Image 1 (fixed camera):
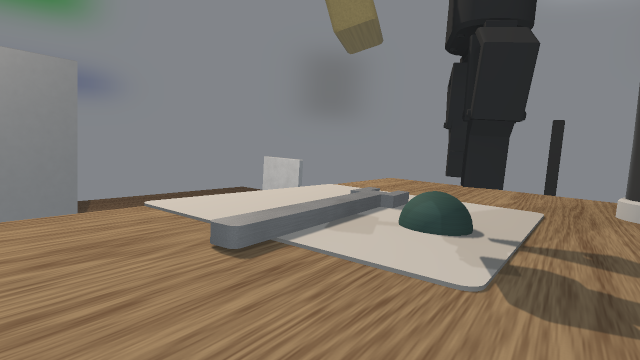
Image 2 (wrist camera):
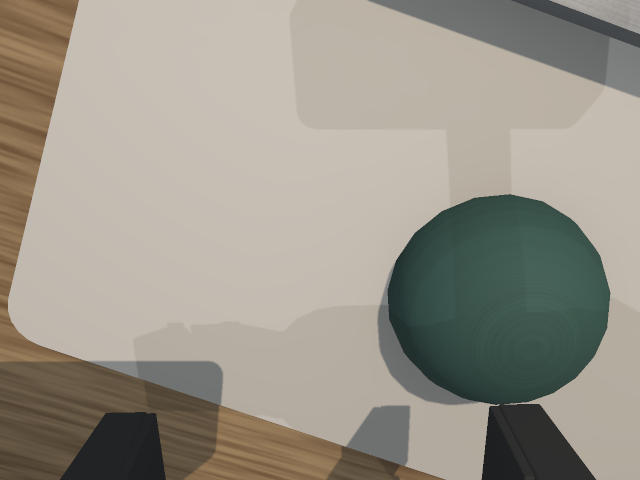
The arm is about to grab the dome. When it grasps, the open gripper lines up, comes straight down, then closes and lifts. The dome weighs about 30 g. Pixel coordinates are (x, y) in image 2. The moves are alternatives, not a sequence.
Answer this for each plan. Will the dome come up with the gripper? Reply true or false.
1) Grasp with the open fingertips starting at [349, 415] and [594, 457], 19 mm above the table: false
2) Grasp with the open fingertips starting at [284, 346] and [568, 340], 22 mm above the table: false
